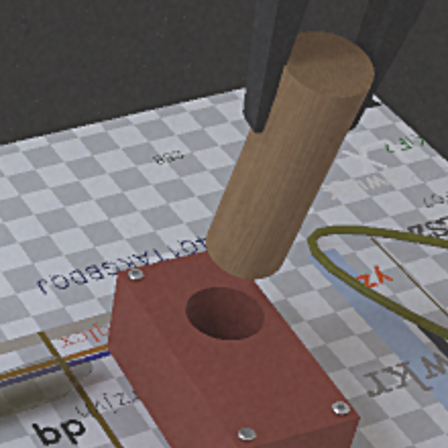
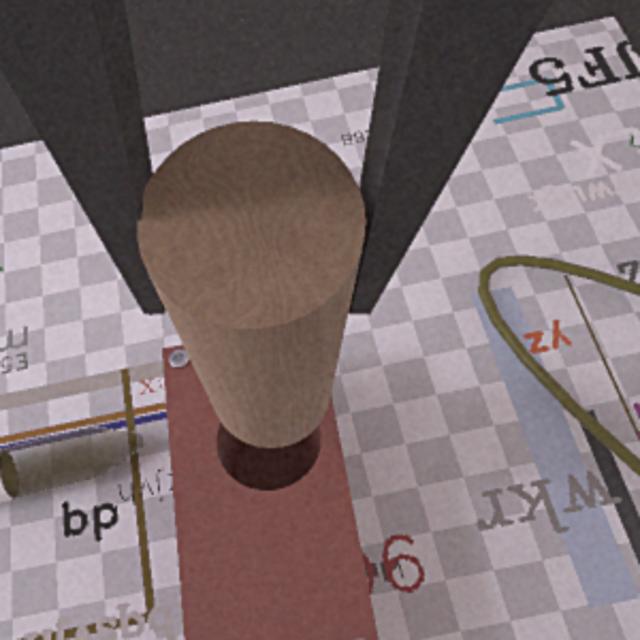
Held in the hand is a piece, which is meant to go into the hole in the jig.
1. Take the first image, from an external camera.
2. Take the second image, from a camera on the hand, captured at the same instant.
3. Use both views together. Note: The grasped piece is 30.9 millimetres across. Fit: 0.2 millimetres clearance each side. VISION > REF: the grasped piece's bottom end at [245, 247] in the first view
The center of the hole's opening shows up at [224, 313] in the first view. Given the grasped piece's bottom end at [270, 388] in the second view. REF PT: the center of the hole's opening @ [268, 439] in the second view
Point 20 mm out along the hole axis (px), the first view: [233, 274]
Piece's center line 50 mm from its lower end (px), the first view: [286, 156]
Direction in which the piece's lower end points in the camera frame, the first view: [-0.14, 0.56, 0.81]
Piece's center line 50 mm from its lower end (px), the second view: [263, 325]
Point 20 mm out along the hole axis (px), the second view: [261, 413]
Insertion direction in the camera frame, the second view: [0.11, 0.45, 0.89]
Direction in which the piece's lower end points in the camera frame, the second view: [0.05, 0.27, 0.96]
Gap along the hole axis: 31.3 mm
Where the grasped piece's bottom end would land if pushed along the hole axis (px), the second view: [280, 432]
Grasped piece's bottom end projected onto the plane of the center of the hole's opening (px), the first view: [231, 308]
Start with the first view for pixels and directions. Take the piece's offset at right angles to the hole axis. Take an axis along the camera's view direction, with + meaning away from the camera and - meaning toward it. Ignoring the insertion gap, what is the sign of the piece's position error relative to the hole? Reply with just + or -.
+
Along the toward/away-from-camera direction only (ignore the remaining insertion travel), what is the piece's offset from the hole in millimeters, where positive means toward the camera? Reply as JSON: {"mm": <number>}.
{"mm": -3.5}
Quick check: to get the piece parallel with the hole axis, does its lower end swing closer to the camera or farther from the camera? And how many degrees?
Closer, 8 deg
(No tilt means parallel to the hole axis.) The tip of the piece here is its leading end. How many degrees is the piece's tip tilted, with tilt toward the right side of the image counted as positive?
-8°
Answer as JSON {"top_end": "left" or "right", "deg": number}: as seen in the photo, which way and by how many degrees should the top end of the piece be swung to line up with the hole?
{"top_end": "left", "deg": 8}
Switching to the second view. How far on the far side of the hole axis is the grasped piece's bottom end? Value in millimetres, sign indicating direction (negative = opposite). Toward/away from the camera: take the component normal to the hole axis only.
1.2
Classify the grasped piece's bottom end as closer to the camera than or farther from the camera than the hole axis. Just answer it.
Farther
